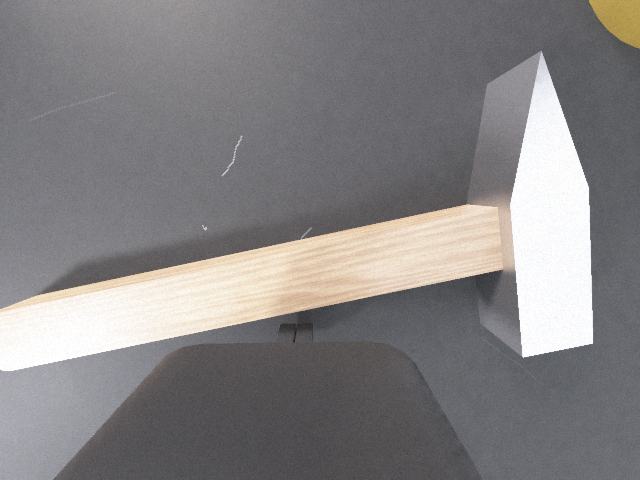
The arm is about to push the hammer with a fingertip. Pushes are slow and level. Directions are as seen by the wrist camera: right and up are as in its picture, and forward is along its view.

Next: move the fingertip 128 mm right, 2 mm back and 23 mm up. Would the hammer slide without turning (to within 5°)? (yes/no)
no

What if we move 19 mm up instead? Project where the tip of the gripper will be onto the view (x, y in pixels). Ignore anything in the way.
(297, 297)

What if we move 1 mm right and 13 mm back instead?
(296, 343)

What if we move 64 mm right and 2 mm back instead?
(420, 335)

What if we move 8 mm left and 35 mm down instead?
(281, 401)
